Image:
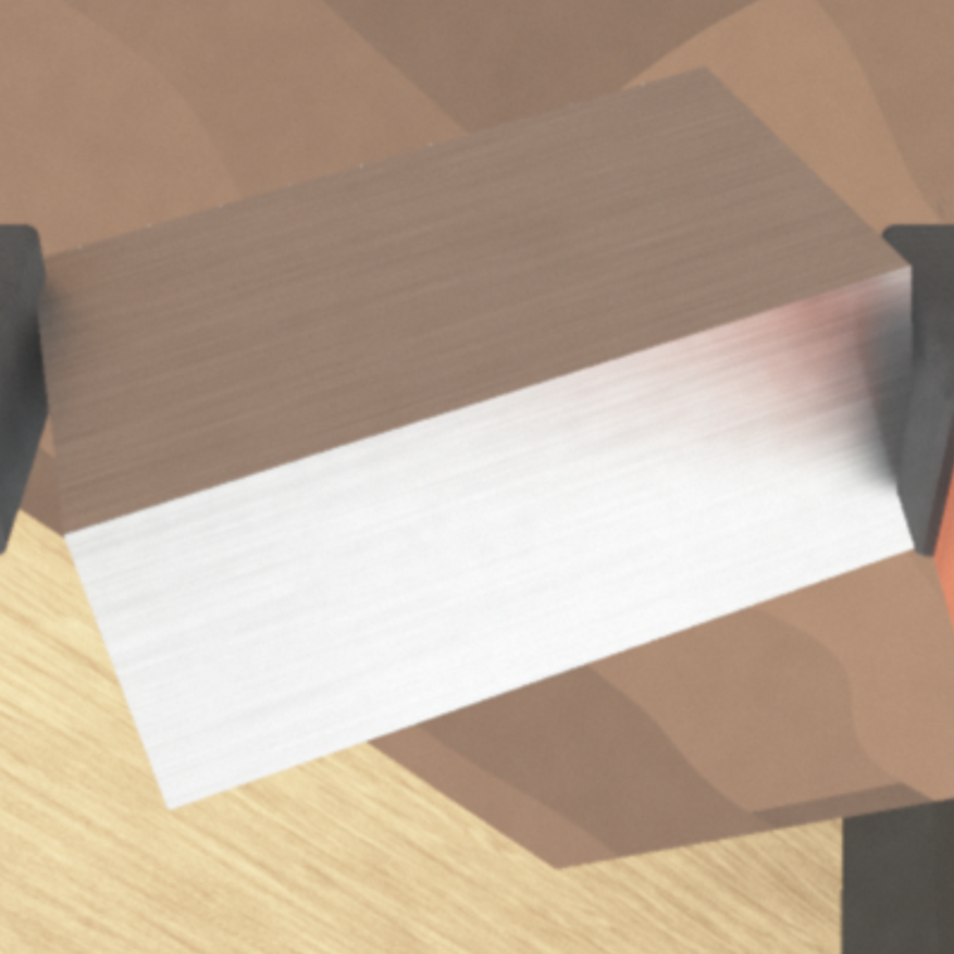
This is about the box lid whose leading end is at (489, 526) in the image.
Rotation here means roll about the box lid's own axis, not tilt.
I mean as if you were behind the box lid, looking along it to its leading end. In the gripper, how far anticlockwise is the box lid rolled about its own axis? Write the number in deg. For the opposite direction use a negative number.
+16.8
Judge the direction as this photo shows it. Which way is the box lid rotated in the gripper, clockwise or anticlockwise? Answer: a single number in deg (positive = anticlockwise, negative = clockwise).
+16.8
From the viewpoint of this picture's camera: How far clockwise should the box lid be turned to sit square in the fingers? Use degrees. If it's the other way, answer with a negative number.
+16.8
